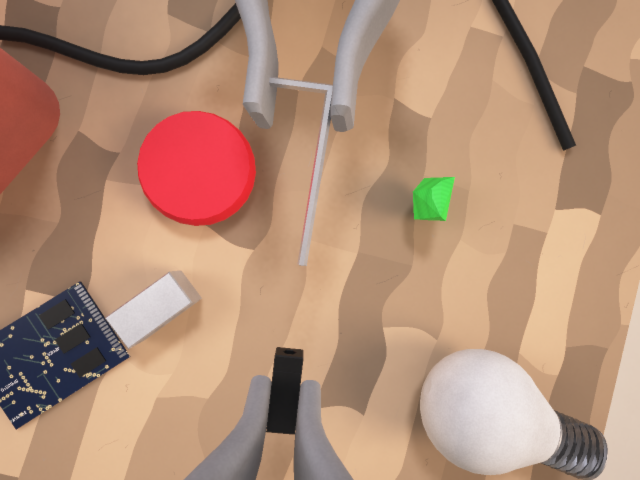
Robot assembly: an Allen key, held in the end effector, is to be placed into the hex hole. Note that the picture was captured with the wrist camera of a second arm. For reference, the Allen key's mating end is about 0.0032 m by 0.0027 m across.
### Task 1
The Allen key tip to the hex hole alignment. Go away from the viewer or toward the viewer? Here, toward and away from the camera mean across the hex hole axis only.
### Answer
Toward

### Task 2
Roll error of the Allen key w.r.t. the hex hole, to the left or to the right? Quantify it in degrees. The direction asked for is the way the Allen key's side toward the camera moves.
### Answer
Can't tell exactly from this view: somewhere between 41 degrees left and 7 degrees right. I'd look again from closer, or from another side.

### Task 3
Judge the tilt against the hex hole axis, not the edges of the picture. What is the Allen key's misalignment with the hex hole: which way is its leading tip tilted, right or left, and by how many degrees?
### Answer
Left, 3 degrees

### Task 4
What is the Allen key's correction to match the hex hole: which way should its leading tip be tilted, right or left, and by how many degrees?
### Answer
Right, 3 degrees

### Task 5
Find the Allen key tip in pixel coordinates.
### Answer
(301, 265)

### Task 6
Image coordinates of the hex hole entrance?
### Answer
(289, 351)

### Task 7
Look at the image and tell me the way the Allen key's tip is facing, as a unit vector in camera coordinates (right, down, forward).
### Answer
[-0.16, 0.98, 0.06]

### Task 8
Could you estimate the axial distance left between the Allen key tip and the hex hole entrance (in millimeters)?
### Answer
25.5

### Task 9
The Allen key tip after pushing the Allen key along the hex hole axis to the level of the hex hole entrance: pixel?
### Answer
(293, 341)

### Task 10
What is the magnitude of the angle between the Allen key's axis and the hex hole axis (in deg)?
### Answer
3
